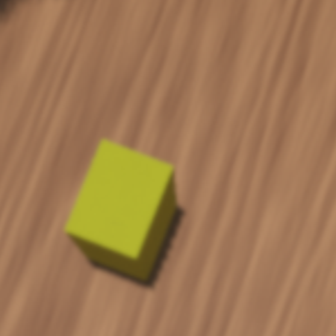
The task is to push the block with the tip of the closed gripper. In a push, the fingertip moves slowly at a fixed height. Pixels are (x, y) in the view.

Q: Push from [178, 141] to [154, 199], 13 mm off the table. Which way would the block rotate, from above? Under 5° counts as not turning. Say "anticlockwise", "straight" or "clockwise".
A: clockwise
